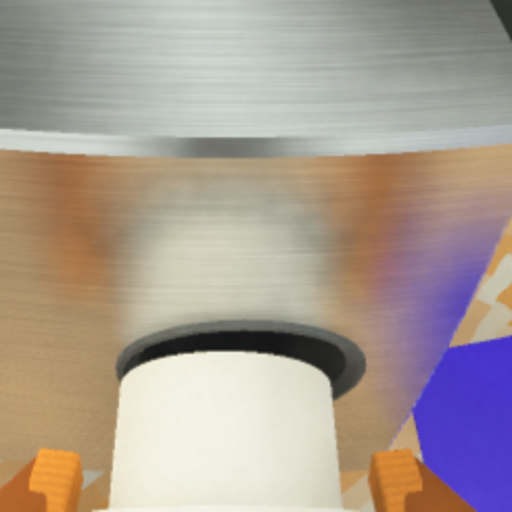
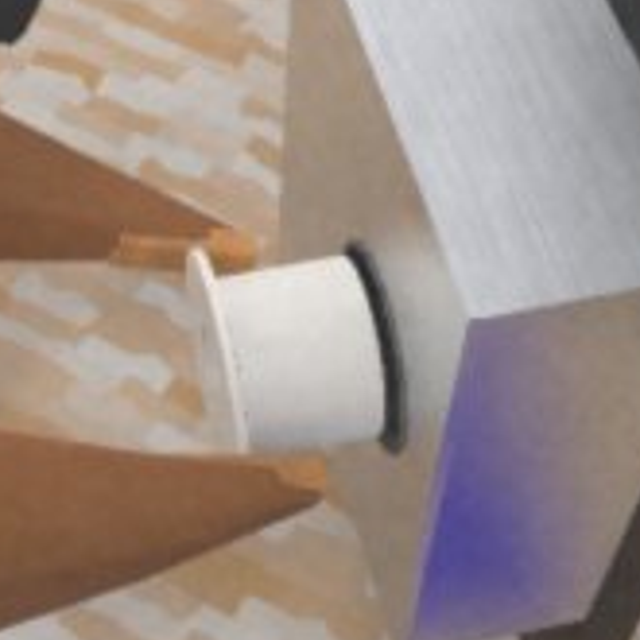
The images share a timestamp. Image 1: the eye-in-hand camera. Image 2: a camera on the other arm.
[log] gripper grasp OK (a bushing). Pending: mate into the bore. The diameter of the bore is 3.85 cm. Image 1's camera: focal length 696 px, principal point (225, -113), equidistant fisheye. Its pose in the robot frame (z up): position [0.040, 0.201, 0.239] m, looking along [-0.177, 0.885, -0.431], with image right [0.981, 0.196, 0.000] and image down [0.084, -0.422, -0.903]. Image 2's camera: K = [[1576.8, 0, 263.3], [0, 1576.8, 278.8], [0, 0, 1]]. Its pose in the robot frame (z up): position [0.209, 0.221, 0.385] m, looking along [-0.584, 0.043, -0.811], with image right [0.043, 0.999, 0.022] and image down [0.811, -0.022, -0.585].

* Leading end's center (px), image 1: (225, 393)
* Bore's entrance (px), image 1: (240, 380)
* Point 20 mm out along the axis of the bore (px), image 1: (242, 478)
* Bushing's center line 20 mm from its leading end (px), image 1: (225, 490)
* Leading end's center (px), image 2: (357, 345)
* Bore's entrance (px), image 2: (369, 347)
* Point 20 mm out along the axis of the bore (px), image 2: (275, 365)
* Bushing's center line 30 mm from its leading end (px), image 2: (216, 373)
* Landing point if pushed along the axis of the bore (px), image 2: (364, 344)
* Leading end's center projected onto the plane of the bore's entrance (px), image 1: (225, 386)
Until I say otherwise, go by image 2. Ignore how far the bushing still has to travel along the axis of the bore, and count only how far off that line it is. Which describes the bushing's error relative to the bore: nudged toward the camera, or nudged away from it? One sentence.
It's nudged away from the camera.
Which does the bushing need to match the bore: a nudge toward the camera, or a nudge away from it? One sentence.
It needs a nudge toward the camera.
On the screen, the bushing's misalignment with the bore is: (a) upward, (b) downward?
(a) upward
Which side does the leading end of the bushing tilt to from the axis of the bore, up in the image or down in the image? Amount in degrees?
0°
